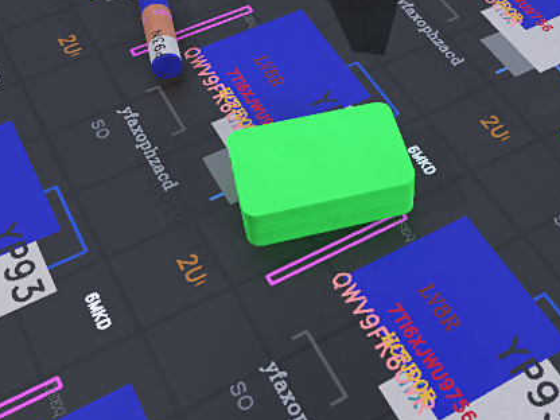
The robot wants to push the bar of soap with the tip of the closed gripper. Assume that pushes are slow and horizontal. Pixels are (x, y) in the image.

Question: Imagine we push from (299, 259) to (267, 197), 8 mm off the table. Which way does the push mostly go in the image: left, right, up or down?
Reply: up

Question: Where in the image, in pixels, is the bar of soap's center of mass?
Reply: (320, 172)

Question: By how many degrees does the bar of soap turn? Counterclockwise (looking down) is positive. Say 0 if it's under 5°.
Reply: -29
